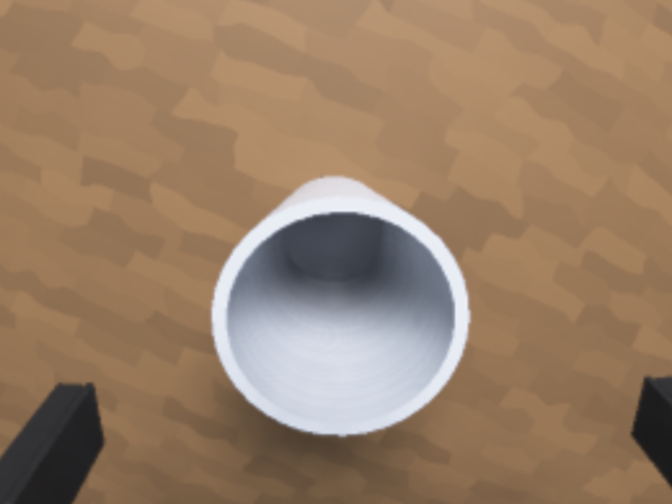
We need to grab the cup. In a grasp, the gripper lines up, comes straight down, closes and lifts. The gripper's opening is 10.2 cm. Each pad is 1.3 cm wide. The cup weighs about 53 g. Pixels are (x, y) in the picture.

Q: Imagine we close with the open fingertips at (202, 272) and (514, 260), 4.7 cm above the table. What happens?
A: It's held firmly, and lifts cleanly.
